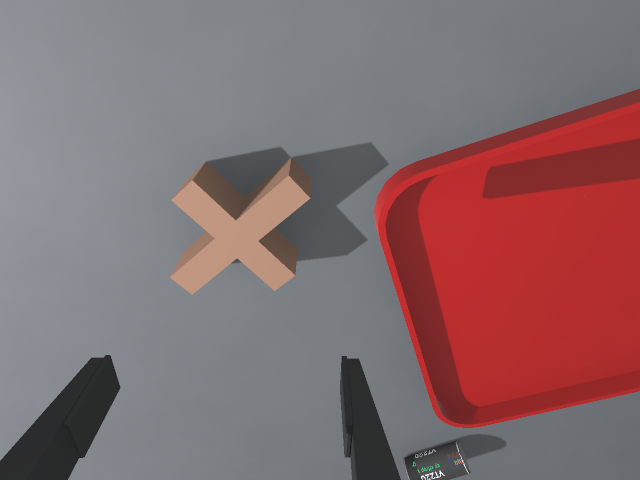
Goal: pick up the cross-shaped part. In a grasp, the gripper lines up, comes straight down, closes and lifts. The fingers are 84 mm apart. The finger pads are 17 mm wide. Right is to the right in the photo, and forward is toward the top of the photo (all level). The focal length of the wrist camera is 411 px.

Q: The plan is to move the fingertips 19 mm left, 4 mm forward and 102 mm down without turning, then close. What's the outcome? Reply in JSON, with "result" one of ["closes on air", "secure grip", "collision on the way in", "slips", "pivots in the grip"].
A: {"result": "secure grip"}

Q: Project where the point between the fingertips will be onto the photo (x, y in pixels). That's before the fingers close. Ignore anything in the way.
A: [226, 234]

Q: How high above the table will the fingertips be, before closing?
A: 17 mm
